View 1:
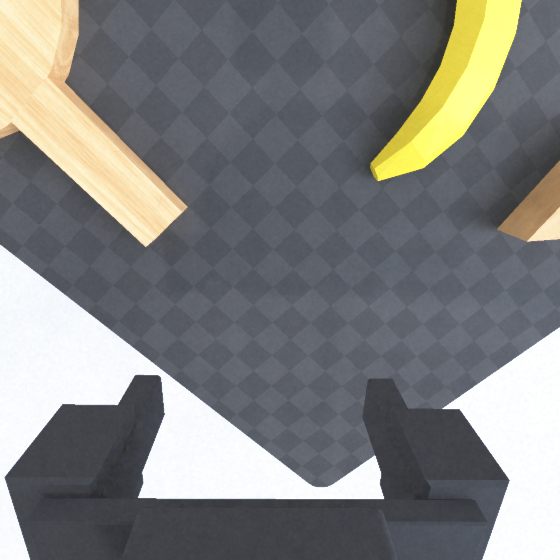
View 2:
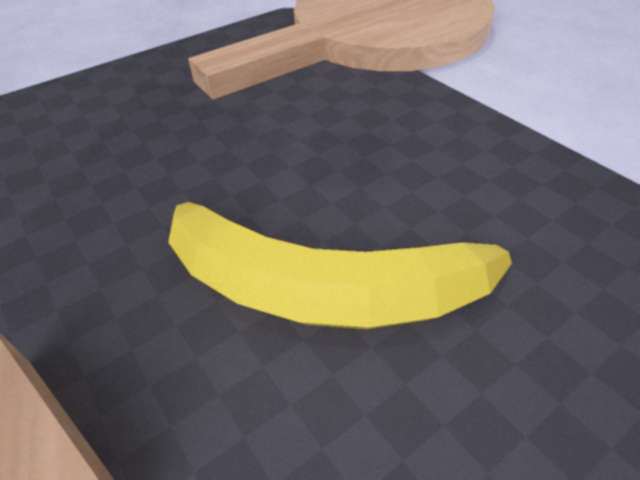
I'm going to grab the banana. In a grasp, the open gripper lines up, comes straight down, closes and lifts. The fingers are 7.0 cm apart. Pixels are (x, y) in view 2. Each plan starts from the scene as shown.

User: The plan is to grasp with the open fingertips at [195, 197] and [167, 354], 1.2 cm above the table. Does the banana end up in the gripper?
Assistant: No

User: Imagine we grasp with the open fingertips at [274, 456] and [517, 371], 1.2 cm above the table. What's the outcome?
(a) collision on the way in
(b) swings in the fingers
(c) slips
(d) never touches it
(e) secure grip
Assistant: d

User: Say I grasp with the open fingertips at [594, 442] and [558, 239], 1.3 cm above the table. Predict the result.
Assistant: The fingers miss it, and close on air.

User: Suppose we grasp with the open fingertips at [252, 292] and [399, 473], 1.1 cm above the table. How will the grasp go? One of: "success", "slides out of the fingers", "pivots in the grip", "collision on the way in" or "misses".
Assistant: collision on the way in

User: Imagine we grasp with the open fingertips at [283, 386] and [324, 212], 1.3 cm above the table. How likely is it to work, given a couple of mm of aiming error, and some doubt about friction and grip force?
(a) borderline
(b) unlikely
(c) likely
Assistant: a
